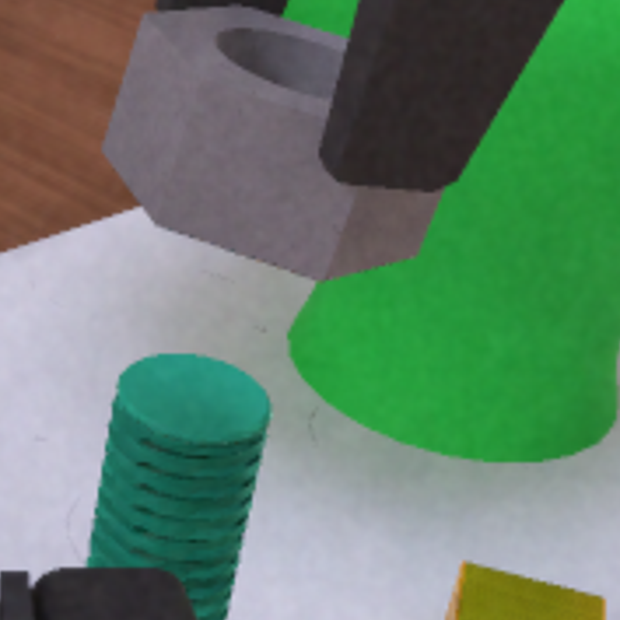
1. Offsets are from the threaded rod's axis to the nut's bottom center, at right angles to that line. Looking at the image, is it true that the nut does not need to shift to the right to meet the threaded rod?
Yes

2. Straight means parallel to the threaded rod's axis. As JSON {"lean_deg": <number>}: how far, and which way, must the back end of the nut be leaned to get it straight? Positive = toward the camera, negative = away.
{"lean_deg": 5}

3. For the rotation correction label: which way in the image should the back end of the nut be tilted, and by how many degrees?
Left, 8°

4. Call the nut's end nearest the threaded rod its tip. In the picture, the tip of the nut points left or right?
left

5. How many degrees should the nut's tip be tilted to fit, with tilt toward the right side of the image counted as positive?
8°

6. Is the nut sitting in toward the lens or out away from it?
in

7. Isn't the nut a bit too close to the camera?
Yes
